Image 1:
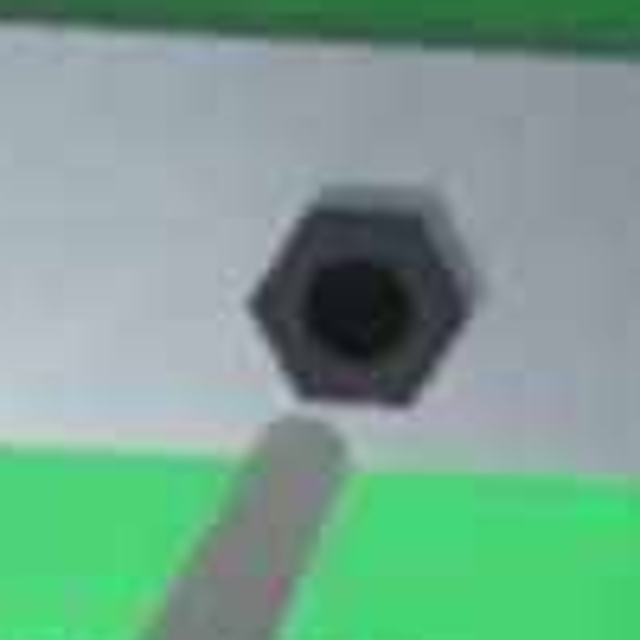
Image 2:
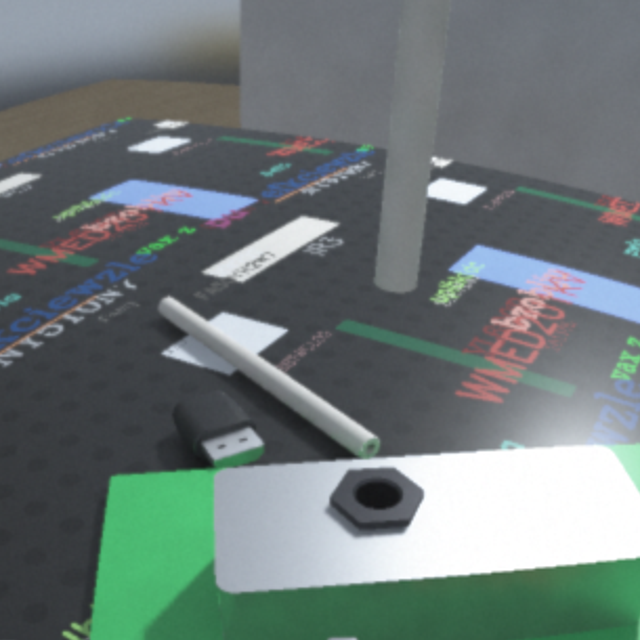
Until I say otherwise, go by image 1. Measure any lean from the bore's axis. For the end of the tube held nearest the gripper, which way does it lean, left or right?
left

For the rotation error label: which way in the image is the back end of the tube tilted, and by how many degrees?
Left, 2°

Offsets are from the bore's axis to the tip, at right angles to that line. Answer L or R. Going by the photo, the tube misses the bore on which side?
L

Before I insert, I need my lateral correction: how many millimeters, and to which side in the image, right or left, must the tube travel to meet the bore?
0.8 mm, right

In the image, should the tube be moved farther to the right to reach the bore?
Yes
